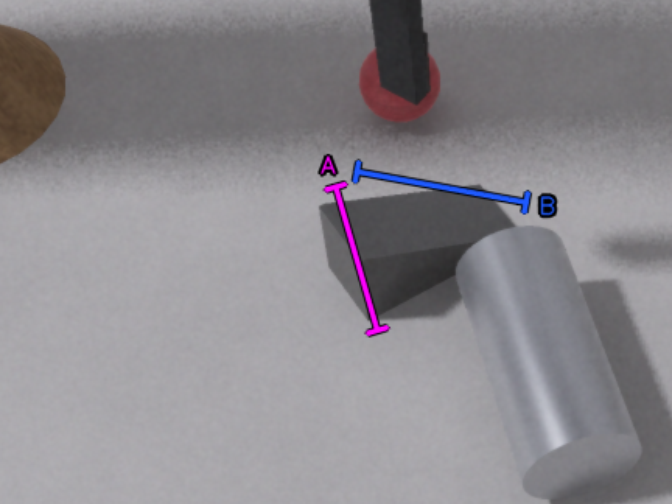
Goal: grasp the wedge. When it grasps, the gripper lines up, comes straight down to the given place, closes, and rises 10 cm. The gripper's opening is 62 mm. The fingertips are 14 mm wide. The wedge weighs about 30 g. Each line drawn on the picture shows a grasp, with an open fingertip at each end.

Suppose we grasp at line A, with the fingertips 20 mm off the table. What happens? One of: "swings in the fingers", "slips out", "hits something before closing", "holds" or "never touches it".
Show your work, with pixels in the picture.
Open fingertips: (335, 187) and (377, 330)
Way in: clear.
The fingers overlap it by 14 mm from their tips.
Width at the pads: 30 mm
Once gripped, the pads press on it about 10° from head-on.
Weight: about 30 g
Center of mass: (402, 244), 19 mm horizontally from the middle of where it's gripped
The pads can hold that.
Answer: holds
